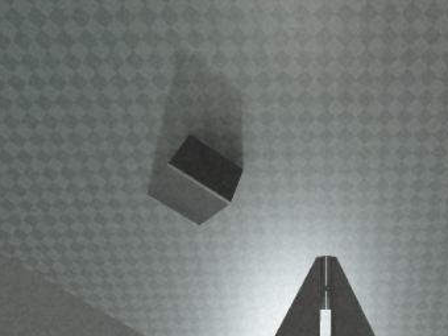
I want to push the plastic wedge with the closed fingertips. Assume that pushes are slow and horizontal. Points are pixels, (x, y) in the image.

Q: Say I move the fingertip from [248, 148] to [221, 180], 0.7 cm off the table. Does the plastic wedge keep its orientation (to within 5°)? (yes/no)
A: no
